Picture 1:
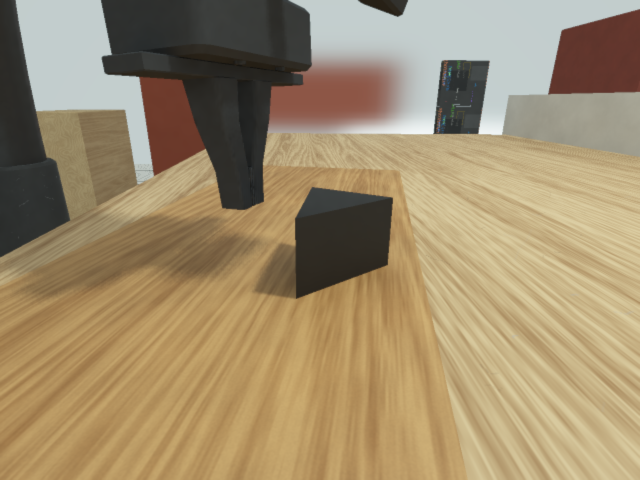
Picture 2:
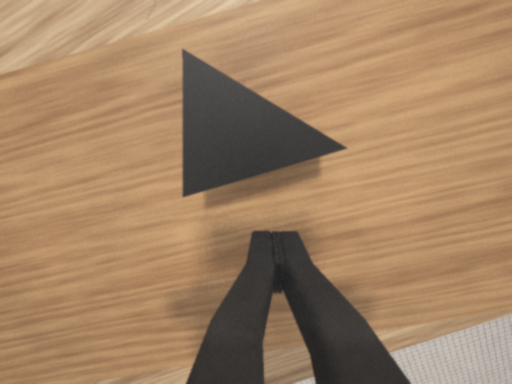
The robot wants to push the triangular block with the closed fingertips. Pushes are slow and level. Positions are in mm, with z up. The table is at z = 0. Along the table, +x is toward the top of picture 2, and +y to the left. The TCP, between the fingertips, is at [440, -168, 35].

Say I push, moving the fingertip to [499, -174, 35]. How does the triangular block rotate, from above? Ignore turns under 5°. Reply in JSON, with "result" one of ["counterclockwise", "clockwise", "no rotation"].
{"result": "counterclockwise"}

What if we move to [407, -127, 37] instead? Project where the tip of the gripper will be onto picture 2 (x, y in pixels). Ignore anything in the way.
[184, 308]

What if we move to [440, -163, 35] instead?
[261, 245]
